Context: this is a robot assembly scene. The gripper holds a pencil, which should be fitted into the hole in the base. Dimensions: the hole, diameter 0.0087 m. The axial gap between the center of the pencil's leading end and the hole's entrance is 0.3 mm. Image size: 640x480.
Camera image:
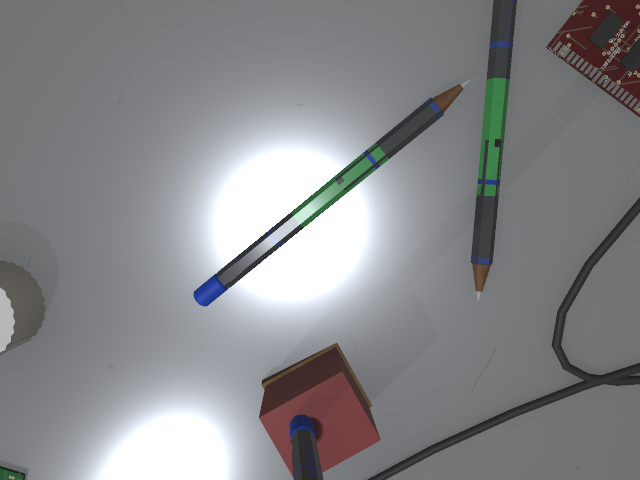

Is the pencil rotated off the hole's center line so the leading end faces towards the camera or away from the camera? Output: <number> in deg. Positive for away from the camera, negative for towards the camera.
2
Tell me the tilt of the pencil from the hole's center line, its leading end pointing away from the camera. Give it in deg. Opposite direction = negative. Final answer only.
2
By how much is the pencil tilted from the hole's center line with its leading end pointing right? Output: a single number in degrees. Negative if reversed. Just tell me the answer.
-3
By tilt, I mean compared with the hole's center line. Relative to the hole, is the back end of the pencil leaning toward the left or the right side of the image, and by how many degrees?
Toward the right side, 3 degrees
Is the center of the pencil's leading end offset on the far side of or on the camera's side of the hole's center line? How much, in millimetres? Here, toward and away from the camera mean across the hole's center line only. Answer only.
2.3 mm to the camera's side
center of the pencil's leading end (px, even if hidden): [301, 424]
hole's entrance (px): [310, 430]
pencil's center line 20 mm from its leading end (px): [304, 447]
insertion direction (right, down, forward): [-0.03, -0.05, 1.00]
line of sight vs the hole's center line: 22°
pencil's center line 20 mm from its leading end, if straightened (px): [301, 449]
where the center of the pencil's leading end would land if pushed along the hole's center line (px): [301, 424]
